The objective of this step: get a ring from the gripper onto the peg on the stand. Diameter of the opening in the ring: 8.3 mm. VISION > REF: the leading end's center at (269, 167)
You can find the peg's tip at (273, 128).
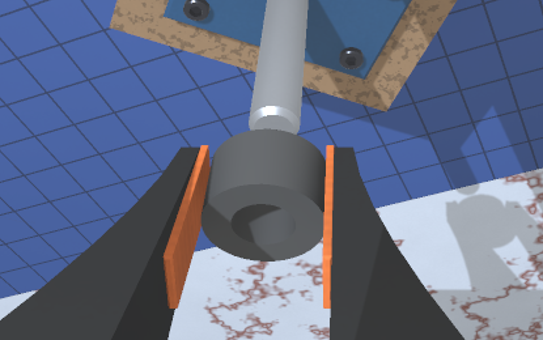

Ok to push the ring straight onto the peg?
Yes. It's lined up and straight, so slide it straight on.
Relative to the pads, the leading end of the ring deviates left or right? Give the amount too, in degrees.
0°
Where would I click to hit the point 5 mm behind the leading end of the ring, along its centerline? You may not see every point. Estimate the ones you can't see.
(266, 197)
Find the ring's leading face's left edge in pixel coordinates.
(211, 162)
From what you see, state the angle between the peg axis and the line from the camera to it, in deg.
47°
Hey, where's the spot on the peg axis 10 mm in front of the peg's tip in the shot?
(267, 183)
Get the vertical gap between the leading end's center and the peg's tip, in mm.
7.1 mm
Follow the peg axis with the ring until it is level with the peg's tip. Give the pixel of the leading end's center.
(273, 129)
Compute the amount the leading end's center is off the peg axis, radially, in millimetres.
0.1 mm
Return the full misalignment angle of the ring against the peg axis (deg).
0°
